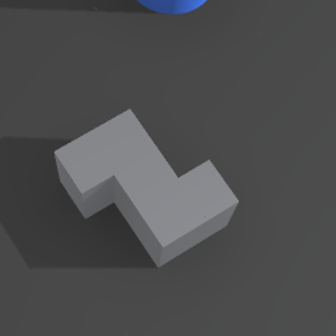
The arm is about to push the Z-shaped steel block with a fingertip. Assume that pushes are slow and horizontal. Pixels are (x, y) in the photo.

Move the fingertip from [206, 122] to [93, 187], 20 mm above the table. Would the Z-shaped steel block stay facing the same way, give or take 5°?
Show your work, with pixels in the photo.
In the photo, it goes mostly left.
The center of mass is at [144, 190].
The push's line passes above the center of mass.
Pushing left, above the center of mass, turns it counterclockwise.
Answer: No.
